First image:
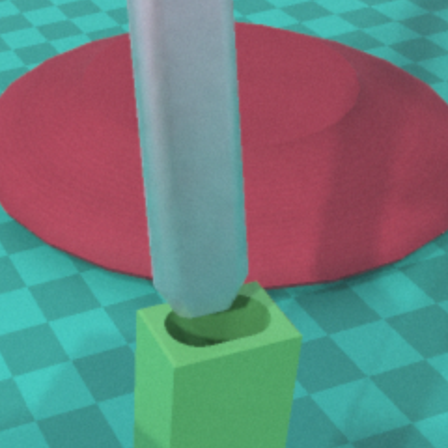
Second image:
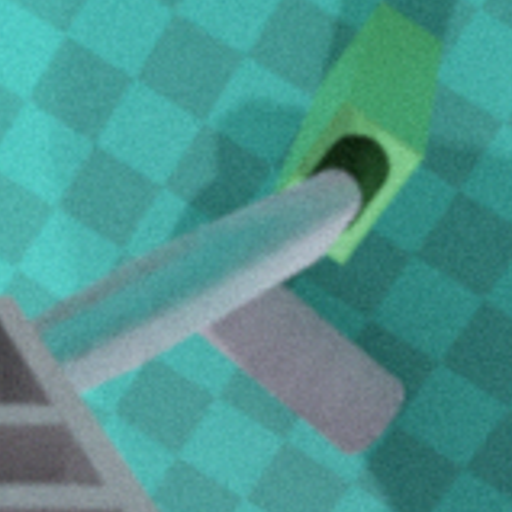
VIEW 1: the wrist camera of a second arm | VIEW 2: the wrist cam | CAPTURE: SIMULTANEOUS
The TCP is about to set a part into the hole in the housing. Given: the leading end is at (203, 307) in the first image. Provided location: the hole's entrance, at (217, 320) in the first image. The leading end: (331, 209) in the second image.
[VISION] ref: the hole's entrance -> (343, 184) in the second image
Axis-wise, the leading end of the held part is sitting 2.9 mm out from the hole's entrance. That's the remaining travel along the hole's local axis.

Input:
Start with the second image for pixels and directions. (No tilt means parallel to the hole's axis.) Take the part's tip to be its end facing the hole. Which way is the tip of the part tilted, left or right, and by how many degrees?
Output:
Right, 14.4 degrees
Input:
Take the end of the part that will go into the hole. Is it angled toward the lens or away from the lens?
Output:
Away from the lens
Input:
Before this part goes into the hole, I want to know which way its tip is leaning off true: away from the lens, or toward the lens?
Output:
Away from the lens
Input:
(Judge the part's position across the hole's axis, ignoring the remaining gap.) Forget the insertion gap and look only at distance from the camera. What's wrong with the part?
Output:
Too far from the camera.
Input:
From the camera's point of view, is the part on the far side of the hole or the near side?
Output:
The far side
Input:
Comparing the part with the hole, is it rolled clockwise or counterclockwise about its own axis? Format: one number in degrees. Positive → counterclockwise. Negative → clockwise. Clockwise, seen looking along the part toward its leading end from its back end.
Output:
-0.6
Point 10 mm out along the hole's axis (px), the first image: (223, 255)
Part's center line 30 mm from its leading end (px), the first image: (184, 61)
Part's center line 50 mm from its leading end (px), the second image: (143, 308)
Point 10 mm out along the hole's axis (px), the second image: (334, 213)
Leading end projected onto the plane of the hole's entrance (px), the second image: (334, 201)
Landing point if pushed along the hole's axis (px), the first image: (201, 326)
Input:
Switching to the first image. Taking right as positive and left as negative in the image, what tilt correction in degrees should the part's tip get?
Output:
-7.6°
